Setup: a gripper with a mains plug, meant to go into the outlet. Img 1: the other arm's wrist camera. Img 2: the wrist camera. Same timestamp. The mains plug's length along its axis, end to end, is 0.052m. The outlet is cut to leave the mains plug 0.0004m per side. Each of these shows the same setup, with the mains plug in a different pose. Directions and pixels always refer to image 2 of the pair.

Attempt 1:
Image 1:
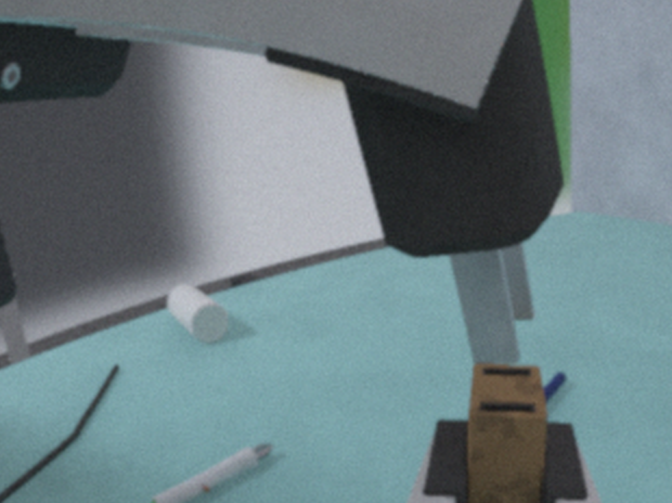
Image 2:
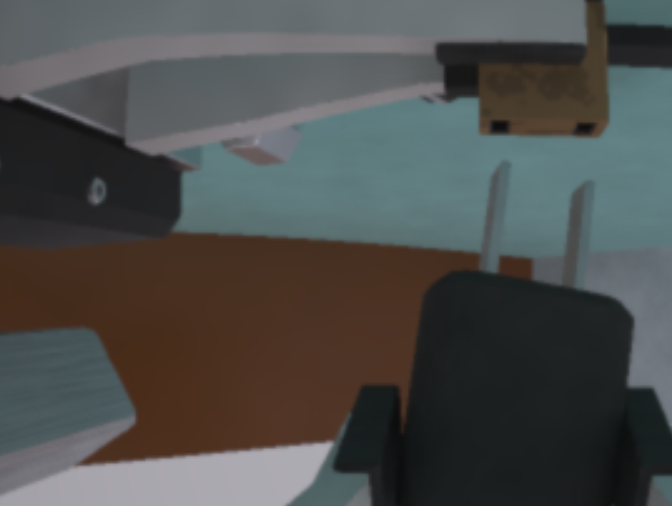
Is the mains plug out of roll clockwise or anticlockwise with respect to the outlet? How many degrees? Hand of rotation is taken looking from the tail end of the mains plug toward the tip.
12° clockwise
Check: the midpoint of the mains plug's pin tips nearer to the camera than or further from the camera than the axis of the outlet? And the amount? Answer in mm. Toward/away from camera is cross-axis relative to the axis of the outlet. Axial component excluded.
0 mm
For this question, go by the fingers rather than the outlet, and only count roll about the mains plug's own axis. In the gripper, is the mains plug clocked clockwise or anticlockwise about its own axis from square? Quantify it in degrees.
13° clockwise

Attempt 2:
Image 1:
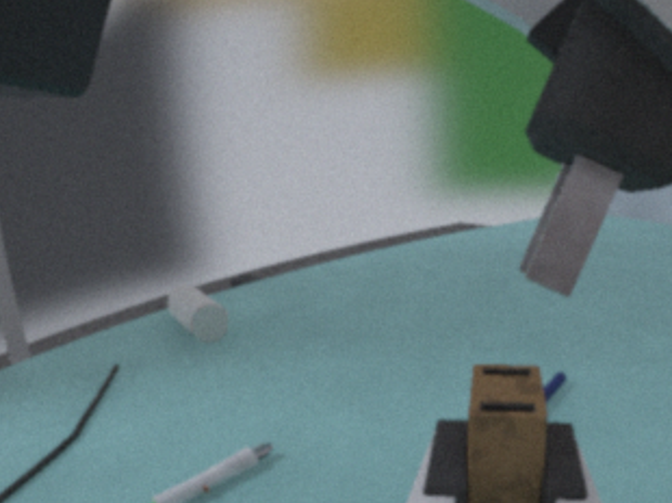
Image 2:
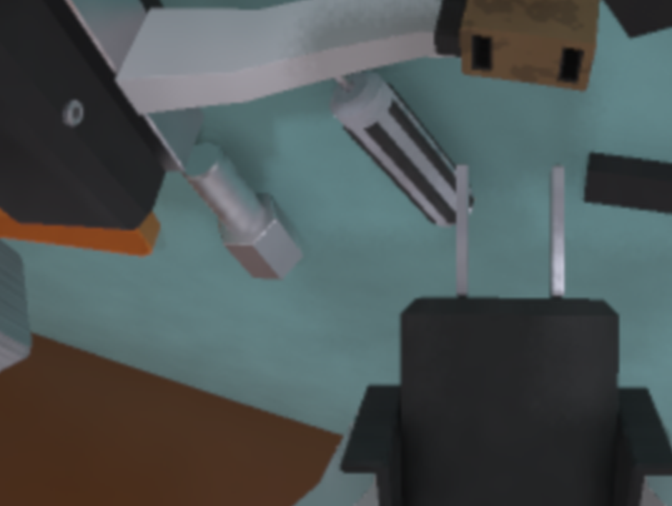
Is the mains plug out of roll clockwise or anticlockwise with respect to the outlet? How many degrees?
0°
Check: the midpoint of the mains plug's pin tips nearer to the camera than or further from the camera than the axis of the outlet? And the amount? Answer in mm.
4 mm further
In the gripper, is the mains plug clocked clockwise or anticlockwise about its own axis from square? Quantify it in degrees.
0°

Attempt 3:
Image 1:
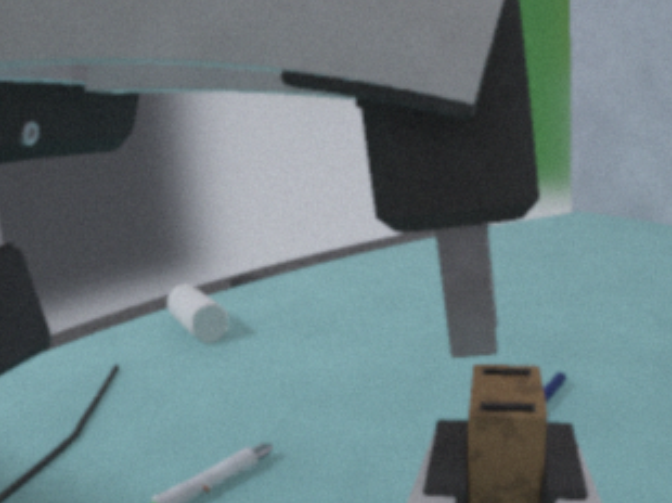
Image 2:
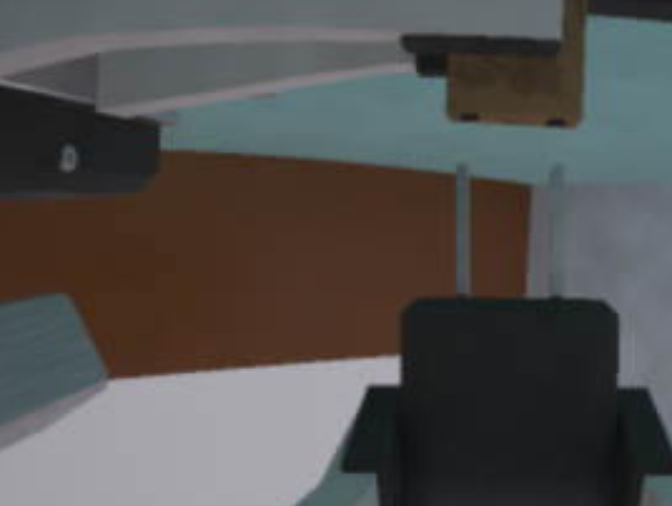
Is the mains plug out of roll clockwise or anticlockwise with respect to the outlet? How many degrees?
0°
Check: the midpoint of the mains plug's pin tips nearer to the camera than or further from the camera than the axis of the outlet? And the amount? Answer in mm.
5 mm nearer
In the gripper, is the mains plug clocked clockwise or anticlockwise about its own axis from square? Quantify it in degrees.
0°
